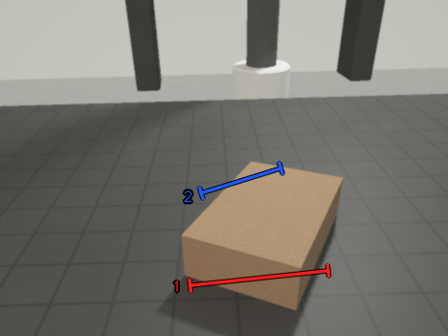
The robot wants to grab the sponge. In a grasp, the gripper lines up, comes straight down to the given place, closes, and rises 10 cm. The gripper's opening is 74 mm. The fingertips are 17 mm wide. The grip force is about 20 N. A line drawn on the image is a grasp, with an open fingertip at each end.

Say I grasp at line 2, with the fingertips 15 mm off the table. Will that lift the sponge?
No.
